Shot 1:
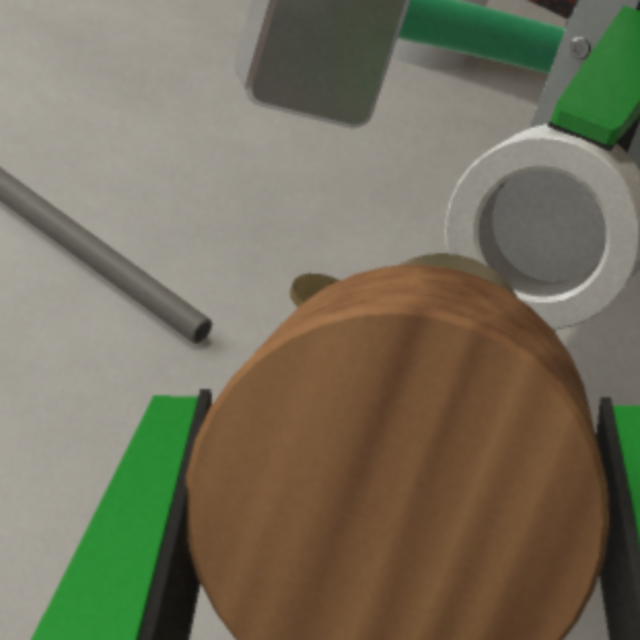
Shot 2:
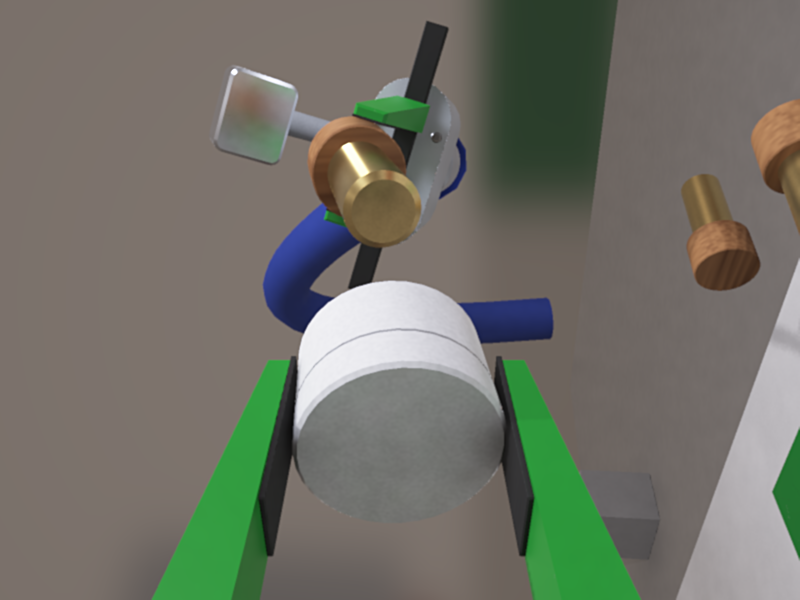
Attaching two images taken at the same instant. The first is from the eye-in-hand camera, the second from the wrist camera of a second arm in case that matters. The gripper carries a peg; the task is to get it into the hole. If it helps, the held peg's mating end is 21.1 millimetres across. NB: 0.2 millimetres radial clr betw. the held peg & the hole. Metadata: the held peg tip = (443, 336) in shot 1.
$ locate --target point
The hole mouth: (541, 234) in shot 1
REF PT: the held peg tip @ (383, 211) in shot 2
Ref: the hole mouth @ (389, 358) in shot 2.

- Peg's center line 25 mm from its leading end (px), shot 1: (430, 382)
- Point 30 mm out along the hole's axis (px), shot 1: (510, 269)
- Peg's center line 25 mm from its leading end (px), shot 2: (369, 189)
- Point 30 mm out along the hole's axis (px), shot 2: (379, 279)
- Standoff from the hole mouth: 62.9 mm
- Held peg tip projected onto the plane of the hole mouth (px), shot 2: (406, 349)
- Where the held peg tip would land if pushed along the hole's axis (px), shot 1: (523, 247)

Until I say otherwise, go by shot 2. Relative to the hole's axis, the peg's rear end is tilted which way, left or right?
Left

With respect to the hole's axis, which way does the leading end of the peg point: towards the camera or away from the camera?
Towards

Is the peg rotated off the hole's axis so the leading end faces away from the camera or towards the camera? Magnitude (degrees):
7° towards

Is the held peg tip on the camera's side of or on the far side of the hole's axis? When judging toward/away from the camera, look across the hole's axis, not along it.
Camera's side

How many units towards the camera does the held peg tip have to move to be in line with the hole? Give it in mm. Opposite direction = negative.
-1.6
